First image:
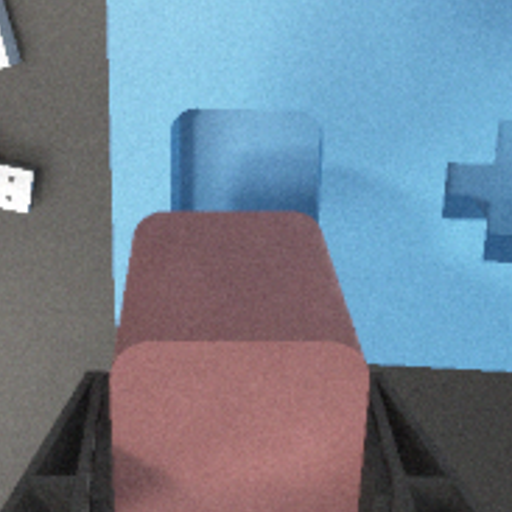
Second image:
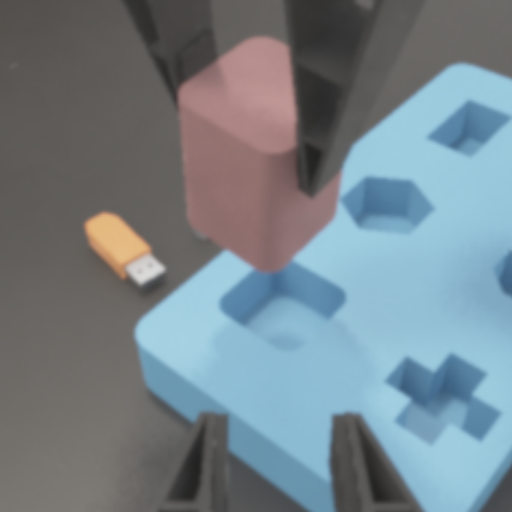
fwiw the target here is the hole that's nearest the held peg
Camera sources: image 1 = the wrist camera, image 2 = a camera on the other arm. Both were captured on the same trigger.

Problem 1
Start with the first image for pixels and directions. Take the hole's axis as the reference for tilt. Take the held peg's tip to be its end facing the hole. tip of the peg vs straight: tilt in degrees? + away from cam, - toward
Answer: -3°

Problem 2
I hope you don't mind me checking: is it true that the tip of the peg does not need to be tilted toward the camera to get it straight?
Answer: Yes

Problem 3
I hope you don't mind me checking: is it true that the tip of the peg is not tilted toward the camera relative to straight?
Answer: No

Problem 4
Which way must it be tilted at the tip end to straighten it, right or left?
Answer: right

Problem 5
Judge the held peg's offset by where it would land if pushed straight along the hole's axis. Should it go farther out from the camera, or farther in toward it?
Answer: Farther in toward the camera, 9 mm.
